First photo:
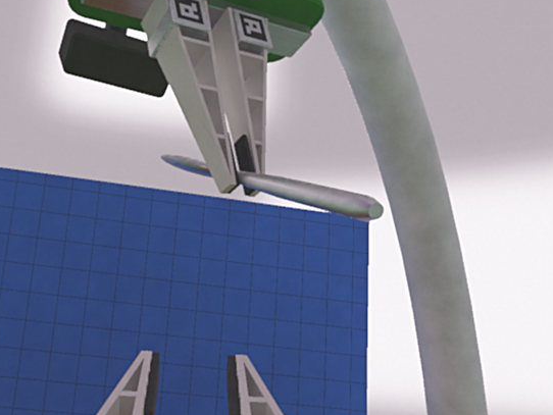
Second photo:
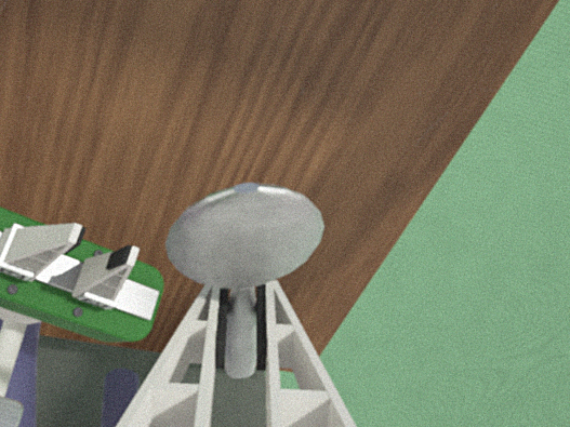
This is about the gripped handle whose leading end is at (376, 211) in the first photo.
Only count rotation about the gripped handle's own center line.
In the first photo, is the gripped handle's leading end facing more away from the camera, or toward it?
Toward

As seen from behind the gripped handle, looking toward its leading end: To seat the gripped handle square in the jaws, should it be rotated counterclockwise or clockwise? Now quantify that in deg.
9° clockwise

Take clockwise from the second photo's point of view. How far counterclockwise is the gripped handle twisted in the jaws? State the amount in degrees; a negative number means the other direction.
9

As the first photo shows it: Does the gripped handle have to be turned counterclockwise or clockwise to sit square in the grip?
Counterclockwise
